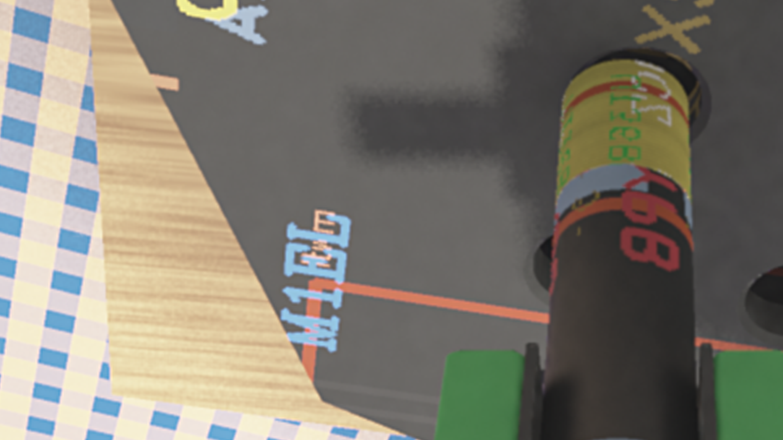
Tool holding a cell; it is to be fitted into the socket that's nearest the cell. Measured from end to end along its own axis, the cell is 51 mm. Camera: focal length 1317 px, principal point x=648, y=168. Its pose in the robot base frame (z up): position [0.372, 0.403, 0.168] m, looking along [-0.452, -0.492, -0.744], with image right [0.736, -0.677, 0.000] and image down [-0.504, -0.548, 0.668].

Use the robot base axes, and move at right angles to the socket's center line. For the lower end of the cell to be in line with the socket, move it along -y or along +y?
-y

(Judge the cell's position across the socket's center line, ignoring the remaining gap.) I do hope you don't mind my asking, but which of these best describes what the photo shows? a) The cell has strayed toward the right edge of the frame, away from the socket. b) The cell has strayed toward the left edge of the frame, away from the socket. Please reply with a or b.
b

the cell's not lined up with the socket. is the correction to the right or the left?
to the right

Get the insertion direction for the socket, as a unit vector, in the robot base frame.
[0.00, 0.00, -1.00]

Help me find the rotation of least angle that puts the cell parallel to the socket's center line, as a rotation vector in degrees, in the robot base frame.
[-2, 2, 0]

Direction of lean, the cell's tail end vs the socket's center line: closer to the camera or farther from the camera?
Farther

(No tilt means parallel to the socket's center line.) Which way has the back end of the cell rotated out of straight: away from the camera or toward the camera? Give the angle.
Away from the camera, 3°

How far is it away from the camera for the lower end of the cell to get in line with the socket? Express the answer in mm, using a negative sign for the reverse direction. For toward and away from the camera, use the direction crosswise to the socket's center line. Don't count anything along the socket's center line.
+2

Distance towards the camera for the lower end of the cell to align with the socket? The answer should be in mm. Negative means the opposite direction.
-2

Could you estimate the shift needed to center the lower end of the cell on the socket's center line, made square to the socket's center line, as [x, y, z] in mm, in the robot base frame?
[0.1, -2.2, 0.0]

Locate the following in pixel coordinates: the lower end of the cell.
x=625, y=106

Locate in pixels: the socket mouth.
x=638, y=105

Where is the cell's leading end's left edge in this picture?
x=562, y=105

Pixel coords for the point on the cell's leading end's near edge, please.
x=625, y=58

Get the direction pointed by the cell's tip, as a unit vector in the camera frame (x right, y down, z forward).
[0.00, -0.70, 0.71]

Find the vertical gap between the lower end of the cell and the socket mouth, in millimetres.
2 mm

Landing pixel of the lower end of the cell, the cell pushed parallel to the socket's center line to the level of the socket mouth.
x=625, y=94

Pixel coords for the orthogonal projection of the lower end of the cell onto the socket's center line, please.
x=638, y=116

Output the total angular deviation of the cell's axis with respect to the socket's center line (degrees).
3°
